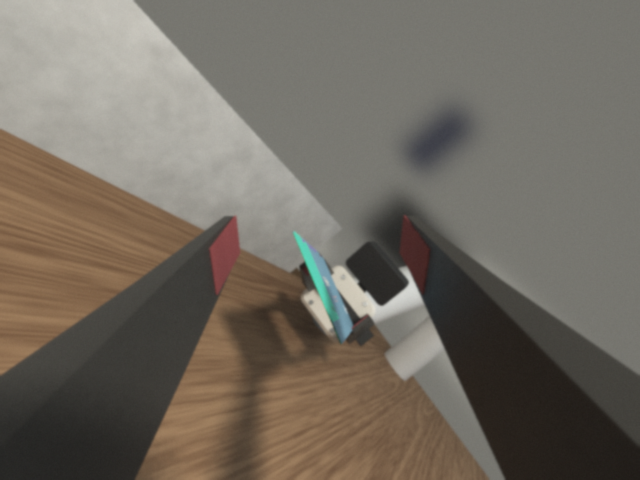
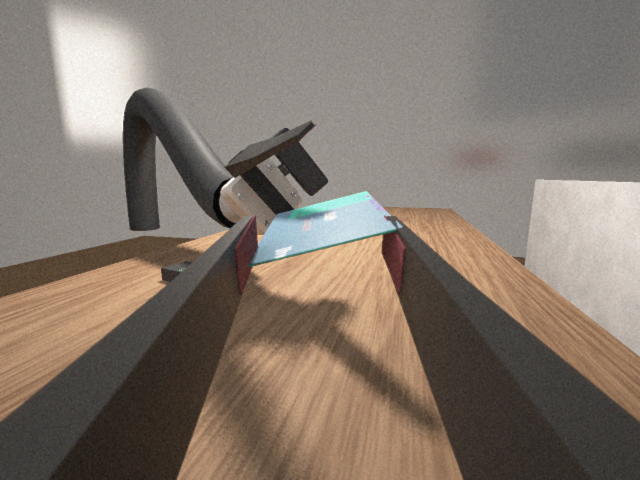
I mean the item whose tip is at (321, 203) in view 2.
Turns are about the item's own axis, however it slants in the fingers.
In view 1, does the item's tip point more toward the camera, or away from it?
Toward
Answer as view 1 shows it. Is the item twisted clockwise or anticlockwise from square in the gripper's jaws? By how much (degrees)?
14 degrees clockwise
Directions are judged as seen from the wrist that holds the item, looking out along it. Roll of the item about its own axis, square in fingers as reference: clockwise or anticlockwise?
Anticlockwise
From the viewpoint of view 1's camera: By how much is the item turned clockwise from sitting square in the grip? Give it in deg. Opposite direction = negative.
14
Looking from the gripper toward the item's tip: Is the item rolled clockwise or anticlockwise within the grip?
Anticlockwise
